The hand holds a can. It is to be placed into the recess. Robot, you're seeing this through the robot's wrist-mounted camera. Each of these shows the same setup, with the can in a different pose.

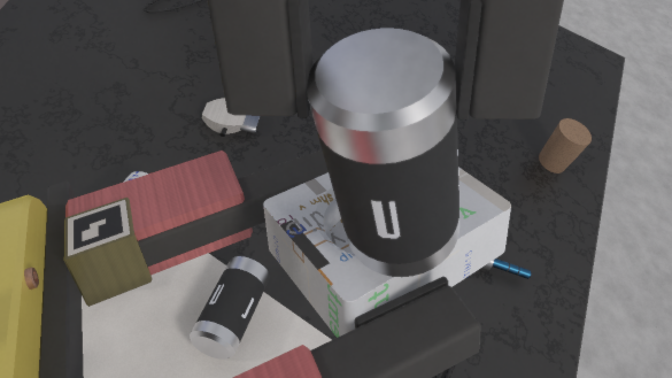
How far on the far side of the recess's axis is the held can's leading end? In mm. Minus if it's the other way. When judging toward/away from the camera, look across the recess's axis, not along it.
-12.5
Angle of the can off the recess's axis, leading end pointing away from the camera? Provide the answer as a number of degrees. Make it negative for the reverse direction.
14.6
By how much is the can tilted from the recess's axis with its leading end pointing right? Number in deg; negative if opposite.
6.1
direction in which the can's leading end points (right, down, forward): [0.12, 0.74, 0.66]

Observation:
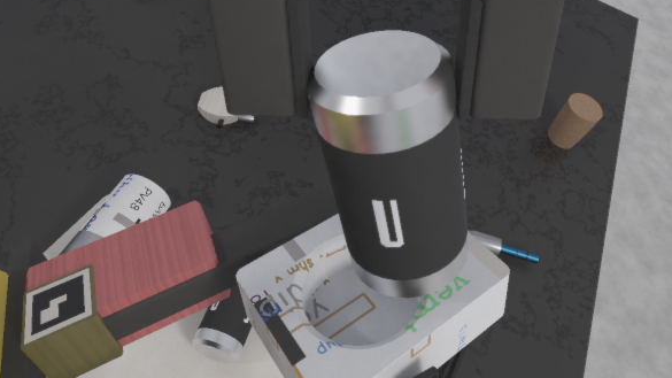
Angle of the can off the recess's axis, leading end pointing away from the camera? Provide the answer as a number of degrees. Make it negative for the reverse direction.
-0.7
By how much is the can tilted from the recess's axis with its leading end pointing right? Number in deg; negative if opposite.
6.1
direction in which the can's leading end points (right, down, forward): [0.15, 0.84, 0.53]

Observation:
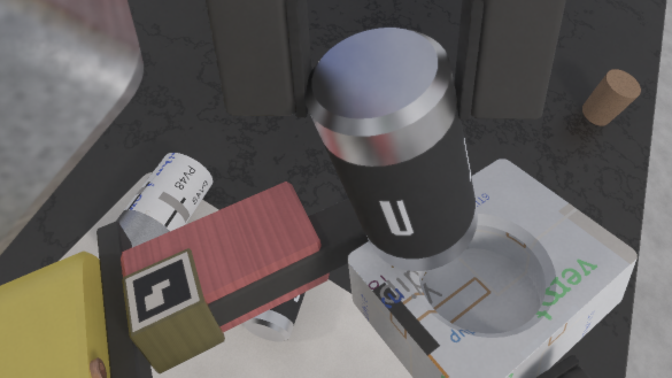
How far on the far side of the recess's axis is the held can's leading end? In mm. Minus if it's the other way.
8.2
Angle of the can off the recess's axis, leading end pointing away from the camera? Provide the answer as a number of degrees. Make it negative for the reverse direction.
10.2
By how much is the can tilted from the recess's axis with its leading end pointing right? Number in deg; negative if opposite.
9.0
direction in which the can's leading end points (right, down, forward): [0.23, 0.70, 0.68]

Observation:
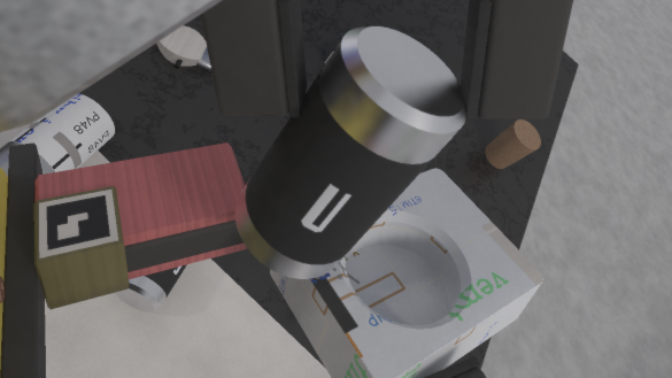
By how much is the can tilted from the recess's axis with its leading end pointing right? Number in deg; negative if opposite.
-16.2
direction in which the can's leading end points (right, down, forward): [-0.51, 0.70, 0.50]
